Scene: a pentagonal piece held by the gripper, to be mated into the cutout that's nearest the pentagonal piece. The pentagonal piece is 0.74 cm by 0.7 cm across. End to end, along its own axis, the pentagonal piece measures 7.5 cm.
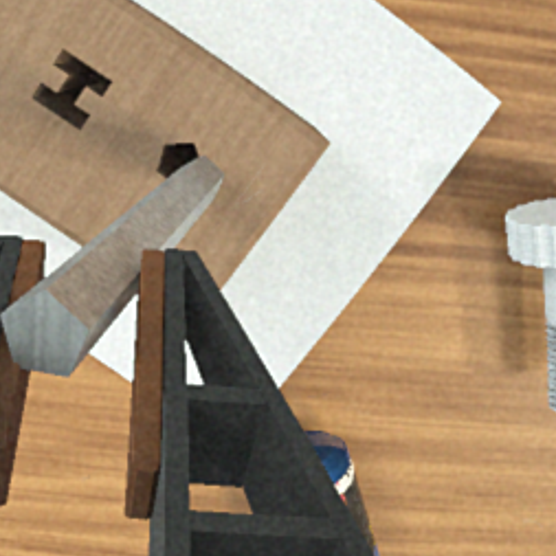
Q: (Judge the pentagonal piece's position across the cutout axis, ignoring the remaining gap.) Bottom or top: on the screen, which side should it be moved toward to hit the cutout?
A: top

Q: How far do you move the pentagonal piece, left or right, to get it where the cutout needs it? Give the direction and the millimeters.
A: 4.0 mm left

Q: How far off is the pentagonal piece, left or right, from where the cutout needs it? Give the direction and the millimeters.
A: 4.0 mm right

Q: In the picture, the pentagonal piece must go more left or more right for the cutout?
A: More left

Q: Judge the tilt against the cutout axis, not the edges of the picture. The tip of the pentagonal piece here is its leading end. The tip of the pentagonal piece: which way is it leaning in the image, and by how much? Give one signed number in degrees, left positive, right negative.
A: -7°
